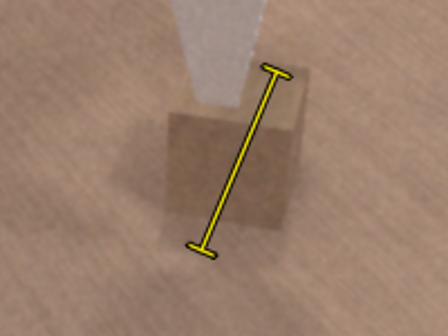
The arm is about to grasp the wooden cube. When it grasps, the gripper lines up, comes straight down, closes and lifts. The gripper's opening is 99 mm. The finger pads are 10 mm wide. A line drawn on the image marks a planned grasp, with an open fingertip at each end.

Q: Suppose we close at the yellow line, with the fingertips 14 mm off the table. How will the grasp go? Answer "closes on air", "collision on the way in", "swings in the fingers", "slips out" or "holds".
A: holds
